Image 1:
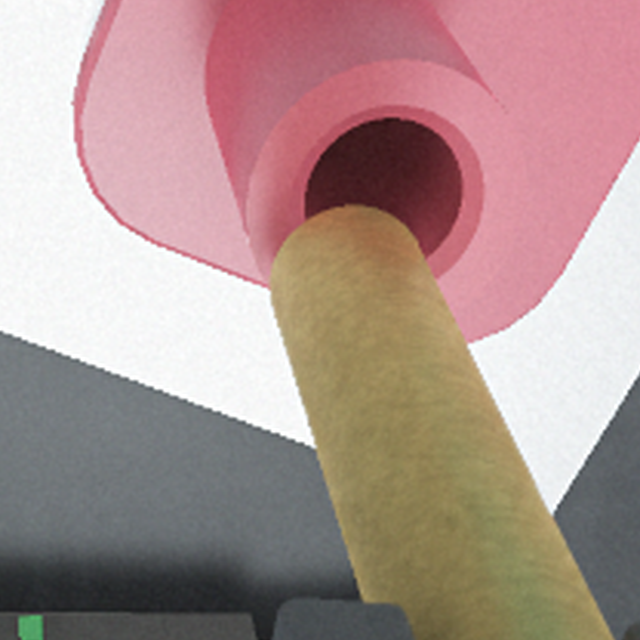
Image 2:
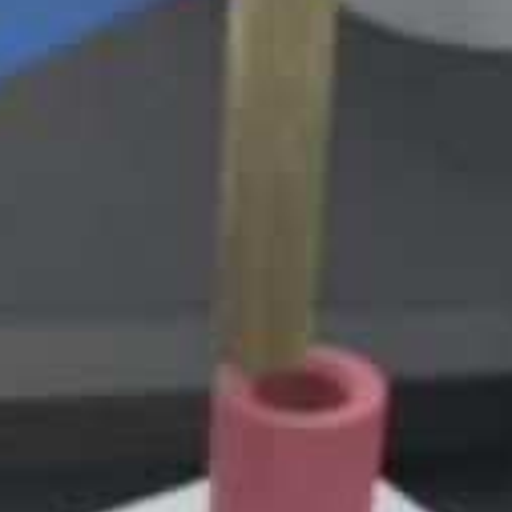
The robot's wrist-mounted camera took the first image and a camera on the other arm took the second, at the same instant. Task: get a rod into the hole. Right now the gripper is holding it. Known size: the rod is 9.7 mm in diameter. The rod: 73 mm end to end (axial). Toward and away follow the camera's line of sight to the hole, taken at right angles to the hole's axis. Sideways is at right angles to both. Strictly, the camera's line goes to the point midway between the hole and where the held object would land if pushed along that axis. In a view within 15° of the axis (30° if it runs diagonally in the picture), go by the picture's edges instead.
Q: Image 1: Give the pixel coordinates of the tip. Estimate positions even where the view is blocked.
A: (342, 272)

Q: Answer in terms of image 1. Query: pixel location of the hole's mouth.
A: (386, 205)

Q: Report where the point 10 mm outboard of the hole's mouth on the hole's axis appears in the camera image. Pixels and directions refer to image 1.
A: (416, 267)

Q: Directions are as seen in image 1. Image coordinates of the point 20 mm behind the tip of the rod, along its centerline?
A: (400, 417)

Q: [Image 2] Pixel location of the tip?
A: (261, 364)

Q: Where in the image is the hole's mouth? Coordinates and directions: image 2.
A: (300, 383)

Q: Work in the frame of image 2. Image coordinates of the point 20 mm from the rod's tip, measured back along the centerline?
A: (272, 184)

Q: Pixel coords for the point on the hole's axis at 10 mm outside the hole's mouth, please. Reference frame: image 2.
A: (306, 298)

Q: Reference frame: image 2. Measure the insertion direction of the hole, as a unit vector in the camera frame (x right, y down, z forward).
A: [-0.07, 0.87, 0.49]

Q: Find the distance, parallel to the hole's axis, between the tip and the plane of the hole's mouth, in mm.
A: 3 mm

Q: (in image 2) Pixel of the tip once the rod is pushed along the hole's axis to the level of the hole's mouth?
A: (259, 387)

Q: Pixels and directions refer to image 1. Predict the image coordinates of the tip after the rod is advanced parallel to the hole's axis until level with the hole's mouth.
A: (335, 255)

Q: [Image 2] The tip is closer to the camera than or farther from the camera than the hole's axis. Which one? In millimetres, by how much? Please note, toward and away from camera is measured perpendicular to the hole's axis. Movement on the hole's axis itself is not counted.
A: 1 mm closer

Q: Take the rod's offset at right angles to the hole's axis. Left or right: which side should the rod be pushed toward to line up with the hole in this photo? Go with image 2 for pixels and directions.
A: right

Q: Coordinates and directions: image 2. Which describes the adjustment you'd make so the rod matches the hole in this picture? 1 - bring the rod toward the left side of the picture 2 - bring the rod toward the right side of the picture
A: 2

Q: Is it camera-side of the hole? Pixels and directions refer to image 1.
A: No.

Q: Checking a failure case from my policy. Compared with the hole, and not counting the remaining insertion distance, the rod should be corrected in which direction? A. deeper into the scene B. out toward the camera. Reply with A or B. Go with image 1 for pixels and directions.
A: B
